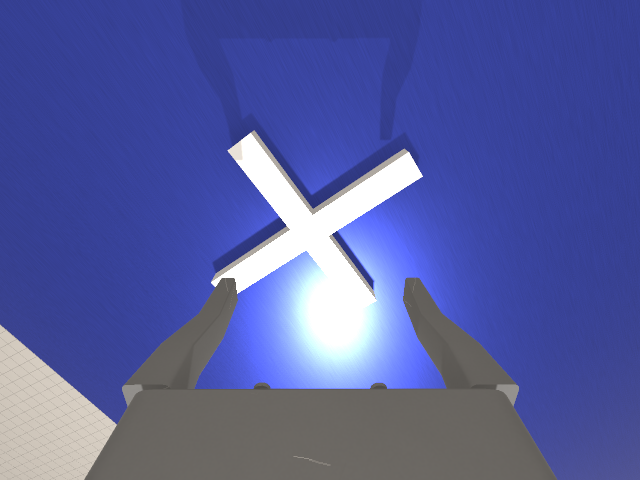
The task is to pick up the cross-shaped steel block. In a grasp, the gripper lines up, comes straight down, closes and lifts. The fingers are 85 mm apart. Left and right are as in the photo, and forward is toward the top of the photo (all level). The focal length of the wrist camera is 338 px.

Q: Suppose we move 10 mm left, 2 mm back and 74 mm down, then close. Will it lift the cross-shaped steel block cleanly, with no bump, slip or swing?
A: Yes

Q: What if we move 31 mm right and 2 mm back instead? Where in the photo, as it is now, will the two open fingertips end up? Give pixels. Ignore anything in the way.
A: (297, 293) and (464, 293)

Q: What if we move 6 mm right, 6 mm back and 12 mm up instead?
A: (245, 313) and (420, 313)

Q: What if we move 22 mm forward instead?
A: (232, 251) and (408, 251)

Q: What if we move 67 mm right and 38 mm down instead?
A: (359, 255) and (498, 255)

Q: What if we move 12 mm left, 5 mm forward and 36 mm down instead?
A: (228, 250) and (371, 250)

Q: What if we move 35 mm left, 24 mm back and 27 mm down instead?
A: (193, 298) and (333, 298)

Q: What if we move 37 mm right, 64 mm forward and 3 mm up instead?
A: (308, 166) and (510, 166)

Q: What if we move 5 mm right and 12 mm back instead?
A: (247, 309) and (410, 309)
